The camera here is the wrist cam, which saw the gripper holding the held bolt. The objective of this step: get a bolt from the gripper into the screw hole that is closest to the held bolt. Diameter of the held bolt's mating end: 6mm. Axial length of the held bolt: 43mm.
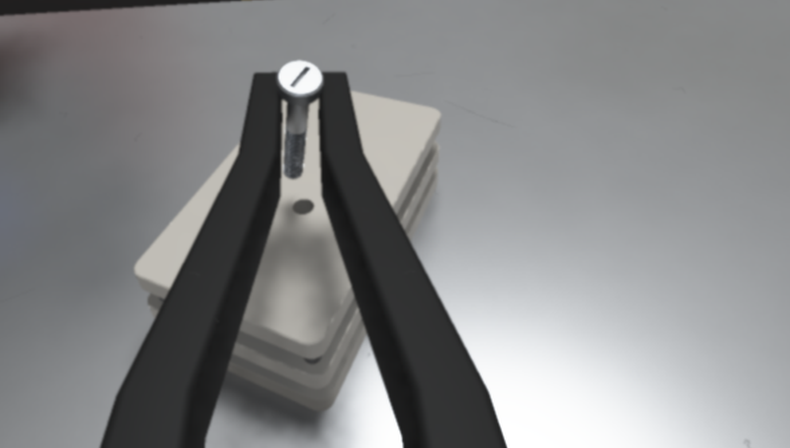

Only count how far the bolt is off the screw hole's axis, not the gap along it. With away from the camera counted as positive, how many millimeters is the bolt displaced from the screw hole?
3.2 mm
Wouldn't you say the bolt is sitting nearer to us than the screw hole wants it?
No
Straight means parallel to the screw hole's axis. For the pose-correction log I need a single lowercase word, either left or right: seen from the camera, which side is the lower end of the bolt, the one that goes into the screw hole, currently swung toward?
left
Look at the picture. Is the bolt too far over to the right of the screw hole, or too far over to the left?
left
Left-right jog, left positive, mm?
-1.5 mm
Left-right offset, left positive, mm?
1.5 mm
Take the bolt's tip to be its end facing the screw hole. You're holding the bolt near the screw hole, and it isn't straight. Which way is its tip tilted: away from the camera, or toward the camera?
away
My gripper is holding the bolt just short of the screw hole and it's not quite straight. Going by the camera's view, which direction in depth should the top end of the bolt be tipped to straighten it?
Away from the camera
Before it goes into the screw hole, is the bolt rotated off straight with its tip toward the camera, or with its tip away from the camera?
It's rotated with its tip away from the camera.
